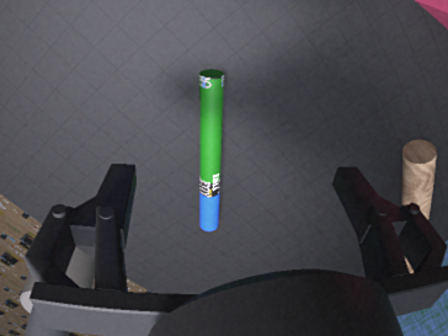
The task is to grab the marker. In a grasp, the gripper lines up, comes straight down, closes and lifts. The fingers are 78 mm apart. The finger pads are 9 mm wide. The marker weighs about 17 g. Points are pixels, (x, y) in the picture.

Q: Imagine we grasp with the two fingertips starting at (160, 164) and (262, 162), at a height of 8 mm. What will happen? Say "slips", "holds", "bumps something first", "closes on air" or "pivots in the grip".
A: holds
